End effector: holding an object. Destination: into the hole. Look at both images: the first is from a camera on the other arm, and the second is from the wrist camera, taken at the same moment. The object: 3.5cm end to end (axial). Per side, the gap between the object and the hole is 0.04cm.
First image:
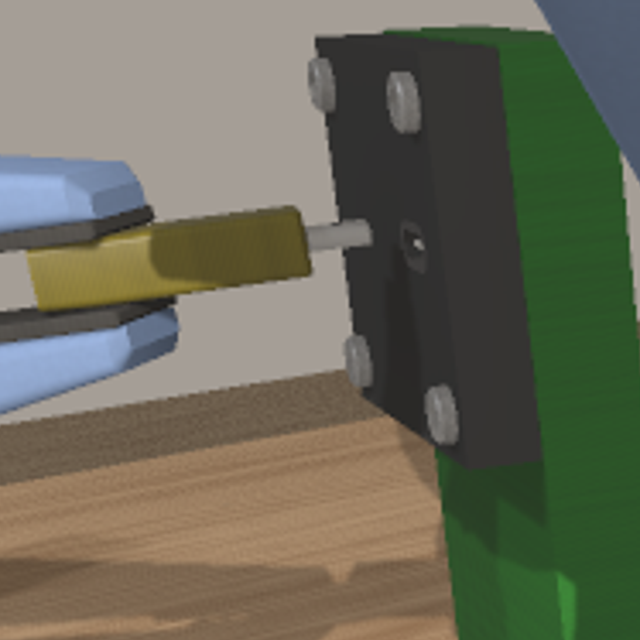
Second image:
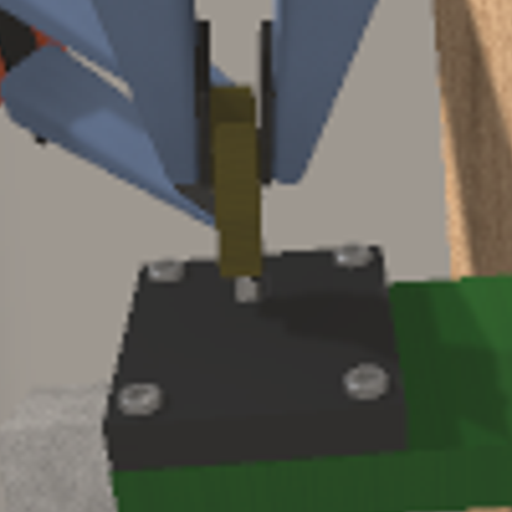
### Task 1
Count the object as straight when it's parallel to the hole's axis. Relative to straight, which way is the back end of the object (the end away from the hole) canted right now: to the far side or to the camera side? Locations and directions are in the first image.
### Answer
Far side
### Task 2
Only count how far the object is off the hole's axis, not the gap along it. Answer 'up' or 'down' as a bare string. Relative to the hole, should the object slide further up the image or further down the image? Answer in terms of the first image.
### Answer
down
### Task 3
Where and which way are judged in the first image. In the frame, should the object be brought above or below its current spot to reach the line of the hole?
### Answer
Below
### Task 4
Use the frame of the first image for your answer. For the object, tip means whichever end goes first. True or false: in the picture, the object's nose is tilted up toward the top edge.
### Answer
True
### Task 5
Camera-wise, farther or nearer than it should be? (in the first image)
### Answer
Farther
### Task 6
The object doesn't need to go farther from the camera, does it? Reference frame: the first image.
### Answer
No, it doesn't.
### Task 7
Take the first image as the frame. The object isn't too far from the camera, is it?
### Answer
Yes, it is.
